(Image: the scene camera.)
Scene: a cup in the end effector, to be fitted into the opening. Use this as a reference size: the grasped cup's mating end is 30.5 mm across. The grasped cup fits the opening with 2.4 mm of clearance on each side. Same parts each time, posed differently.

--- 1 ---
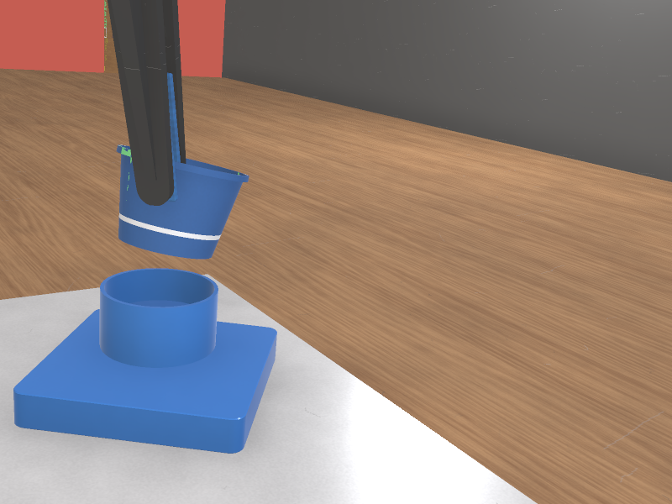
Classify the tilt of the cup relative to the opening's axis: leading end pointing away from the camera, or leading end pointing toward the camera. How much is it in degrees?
toward, 8°
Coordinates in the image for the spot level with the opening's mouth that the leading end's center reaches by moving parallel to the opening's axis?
(164,283)

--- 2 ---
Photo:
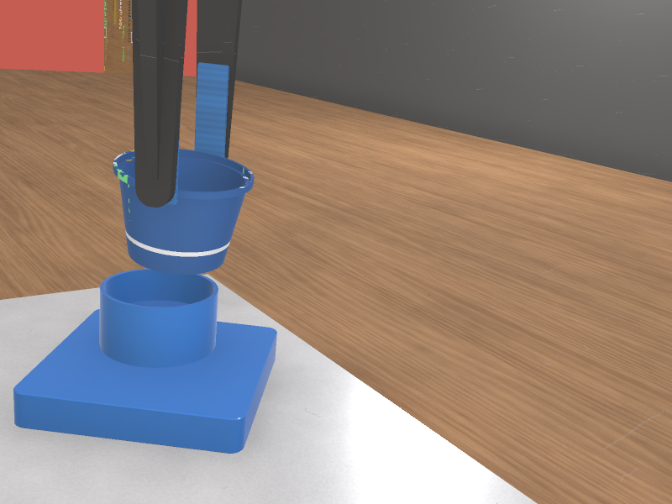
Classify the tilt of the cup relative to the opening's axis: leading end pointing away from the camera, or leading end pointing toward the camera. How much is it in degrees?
away, 6°
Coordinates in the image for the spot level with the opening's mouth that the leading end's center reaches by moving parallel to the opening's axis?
(175,289)

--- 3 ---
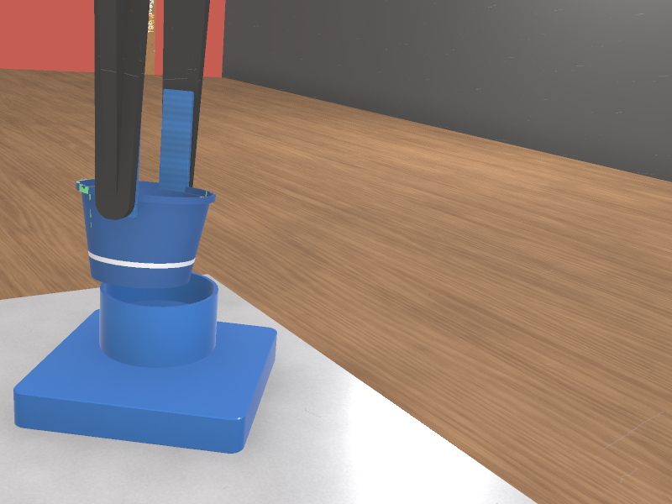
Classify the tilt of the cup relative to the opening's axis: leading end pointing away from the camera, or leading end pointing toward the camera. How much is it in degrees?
toward, 7°
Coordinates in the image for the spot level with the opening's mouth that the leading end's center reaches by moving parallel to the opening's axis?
(140,289)

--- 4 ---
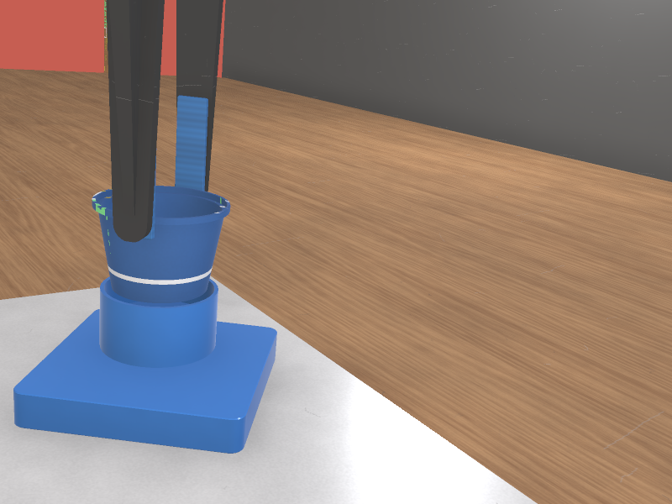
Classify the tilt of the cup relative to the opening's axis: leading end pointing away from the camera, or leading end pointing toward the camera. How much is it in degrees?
0°
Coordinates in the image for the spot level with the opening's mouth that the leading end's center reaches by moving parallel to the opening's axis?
(160,286)

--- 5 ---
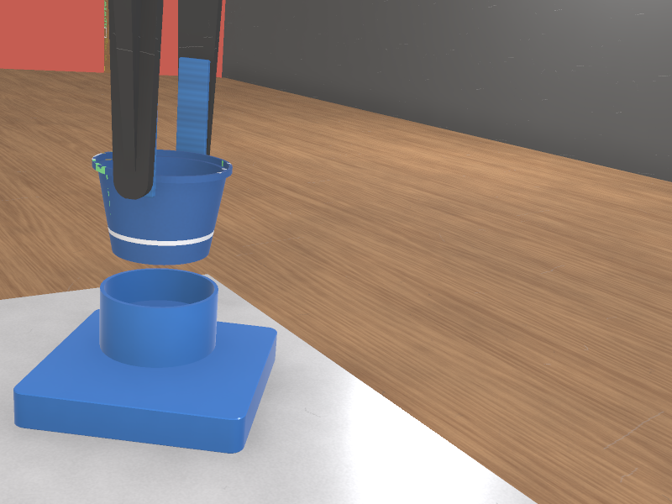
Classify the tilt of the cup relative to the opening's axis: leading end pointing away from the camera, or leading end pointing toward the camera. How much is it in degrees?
0°
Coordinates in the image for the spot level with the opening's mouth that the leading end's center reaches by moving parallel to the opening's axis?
(160,286)

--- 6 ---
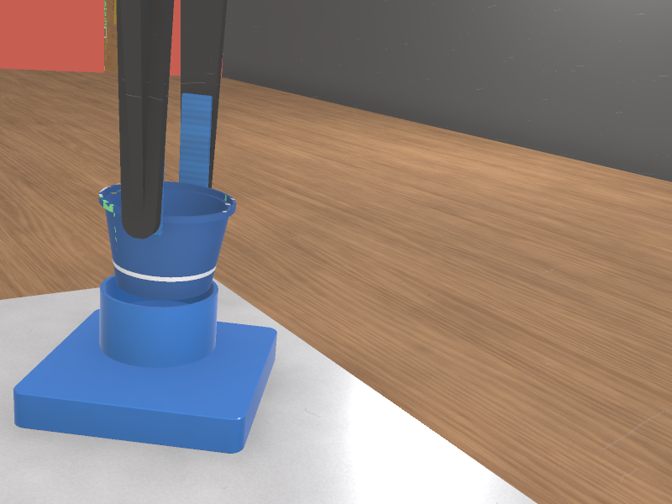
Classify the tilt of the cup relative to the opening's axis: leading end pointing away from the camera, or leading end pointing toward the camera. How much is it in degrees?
away, 1°
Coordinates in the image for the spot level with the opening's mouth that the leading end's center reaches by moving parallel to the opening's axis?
(164,285)
